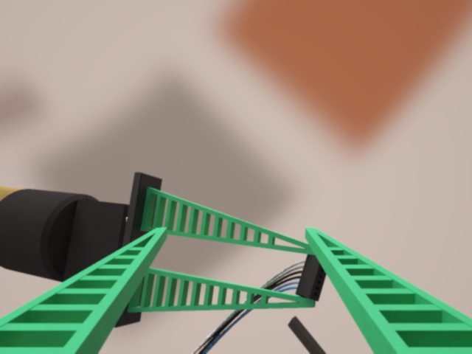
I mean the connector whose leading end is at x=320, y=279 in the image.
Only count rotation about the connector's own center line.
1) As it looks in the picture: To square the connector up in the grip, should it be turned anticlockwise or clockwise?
anticlockwise
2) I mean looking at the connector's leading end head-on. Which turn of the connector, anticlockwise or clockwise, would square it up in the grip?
anticlockwise
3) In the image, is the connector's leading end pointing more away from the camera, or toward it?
toward
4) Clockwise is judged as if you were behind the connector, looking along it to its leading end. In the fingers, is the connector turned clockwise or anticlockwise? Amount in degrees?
13° anticlockwise
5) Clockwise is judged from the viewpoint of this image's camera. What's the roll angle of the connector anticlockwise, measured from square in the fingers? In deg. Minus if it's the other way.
-13
